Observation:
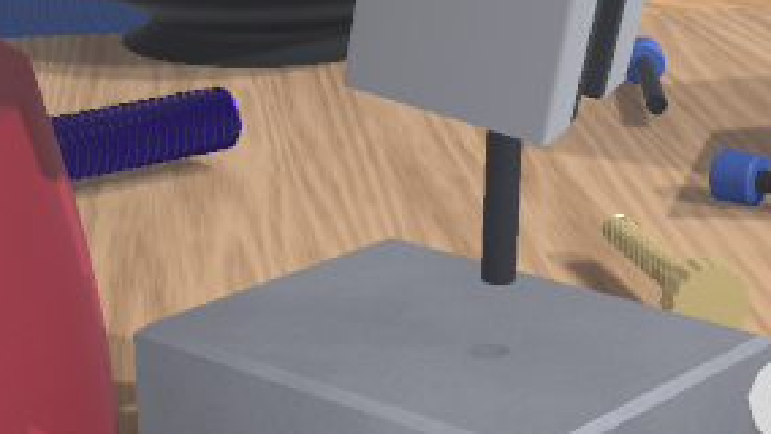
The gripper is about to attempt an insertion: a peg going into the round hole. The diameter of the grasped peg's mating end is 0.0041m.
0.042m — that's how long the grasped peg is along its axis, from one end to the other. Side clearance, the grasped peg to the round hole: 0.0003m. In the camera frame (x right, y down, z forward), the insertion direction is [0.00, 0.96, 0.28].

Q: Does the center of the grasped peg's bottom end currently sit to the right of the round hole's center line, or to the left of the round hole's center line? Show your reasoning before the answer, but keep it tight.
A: Lower end at x=498, y=278, round hole at x=488, y=351
Gap along the axis ≈ 7.9 mm
Pushed straight in, it lands at x=498, y=343
Its miss has a component of 10.1 px to the right
Scale that way ≈ 8.6 px/mm
Offset = 10.1 / 8.6 = 1.2 mm
Final answer: right
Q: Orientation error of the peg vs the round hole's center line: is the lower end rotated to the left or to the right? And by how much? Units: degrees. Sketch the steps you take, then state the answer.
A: Lower end at x=498, y=278
10 mm back along its center line: x=501, y=196
If it were straight, that would be at x=497, y=196
The difference has a component of 4.4 px to the right
At about 8.74 px/mm, that's 4.4 / 8.74 = 0.5 mm
Its top leans asin(0.5 / 10) = 3° that way, so its lower end points to the left
Final answer: left, 3 degrees
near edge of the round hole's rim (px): x=488, y=358
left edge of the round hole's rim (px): x=467, y=351
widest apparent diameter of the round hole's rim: 41 px
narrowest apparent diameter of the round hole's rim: 15 px
